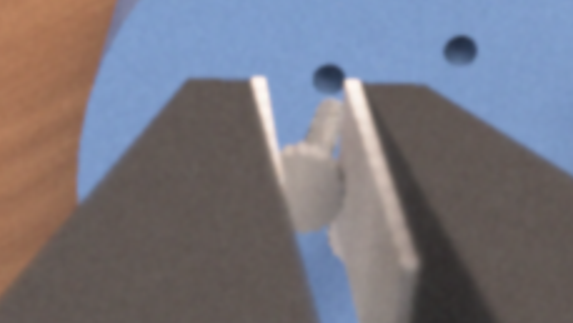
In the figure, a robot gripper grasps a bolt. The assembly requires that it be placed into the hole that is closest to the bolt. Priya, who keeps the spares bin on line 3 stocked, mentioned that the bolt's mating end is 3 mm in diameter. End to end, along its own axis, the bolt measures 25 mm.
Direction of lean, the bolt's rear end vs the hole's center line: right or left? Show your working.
Tip at (331, 112)
20 mm back along its center line: (307, 176)
If it were straight, that would be at (344, 202)
The difference has a component of 32.8 px left
At about 11.7 px/mm, that's 32.8 / 11.7 = 2.8 mm
Its rear end leans asin(2.8 / 20) = 8° that way, so its tip points right
Final answer: left

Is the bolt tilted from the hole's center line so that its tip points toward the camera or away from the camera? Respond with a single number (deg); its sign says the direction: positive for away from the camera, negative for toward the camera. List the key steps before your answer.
Tip at (331, 112)
20 mm back along its center line: (307, 176)
If it were straight, that would be at (344, 202)
The difference has a component of 29.3 px toward the camera
At about 10.53 px/mm, that's 29.3 / 10.53 = 2.8 mm
Its rear end leans asin(2.8 / 20) = 8° that way, so its tip points away from the camera
Final answer: +8
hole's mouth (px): (329, 79)
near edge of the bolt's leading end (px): (329, 98)
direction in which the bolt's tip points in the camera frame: [0.19, -0.25, 0.95]
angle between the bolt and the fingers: 16 degrees
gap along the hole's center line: 9.8 mm
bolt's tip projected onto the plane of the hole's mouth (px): (326, 76)
